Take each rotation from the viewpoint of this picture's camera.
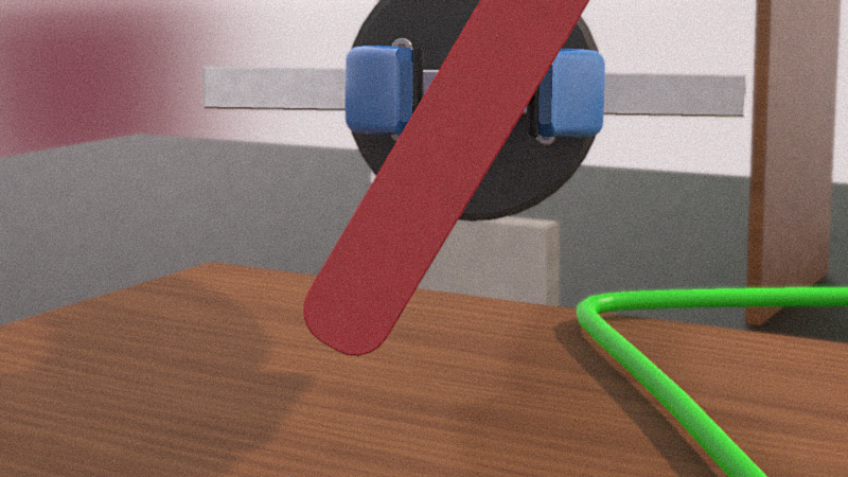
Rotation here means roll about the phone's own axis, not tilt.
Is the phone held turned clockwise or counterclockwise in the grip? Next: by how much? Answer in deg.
30° clockwise
